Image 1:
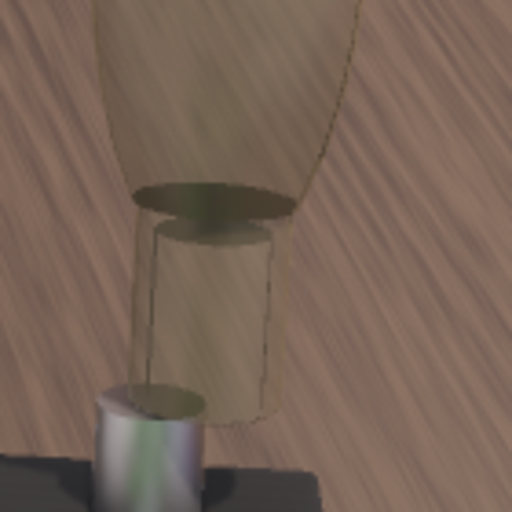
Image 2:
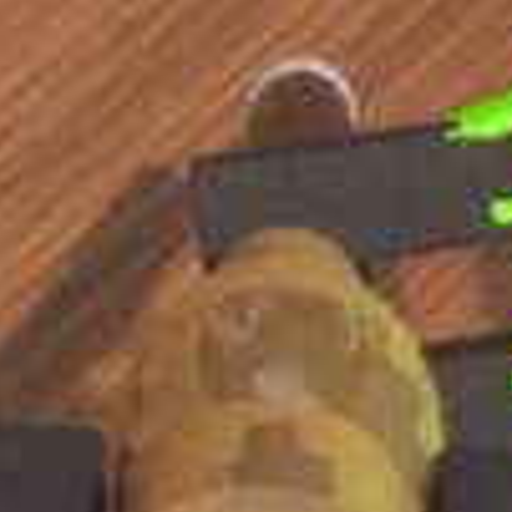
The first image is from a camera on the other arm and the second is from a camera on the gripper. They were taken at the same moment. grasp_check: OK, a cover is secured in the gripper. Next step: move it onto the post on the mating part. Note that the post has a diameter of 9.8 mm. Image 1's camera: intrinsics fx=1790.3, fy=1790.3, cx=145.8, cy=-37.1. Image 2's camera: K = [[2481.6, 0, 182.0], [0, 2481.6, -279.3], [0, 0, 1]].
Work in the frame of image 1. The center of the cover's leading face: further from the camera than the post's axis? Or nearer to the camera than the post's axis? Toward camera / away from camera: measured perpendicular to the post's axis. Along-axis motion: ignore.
Further
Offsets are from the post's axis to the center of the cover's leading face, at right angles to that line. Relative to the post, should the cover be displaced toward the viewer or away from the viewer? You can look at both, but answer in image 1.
Toward the viewer
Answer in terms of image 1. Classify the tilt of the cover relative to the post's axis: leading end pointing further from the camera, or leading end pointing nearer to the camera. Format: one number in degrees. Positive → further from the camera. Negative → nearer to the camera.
0
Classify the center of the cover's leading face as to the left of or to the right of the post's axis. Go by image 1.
Right
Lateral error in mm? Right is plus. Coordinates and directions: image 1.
4.7 mm
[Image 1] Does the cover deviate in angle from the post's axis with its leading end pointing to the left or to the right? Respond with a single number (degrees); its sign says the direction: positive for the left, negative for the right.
0
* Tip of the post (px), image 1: (151, 401)
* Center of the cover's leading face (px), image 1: (204, 399)
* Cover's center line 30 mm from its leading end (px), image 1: (222, 70)
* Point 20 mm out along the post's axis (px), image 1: (163, 183)
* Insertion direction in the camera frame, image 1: [-0.05, 0.99, 0.10]
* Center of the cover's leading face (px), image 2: (285, 304)
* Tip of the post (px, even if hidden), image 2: (301, 354)
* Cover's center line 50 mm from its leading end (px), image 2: (274, 483)
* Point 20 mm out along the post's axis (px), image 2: (301, 420)
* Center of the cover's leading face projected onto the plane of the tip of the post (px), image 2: (285, 303)
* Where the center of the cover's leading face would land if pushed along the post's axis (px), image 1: (204, 401)
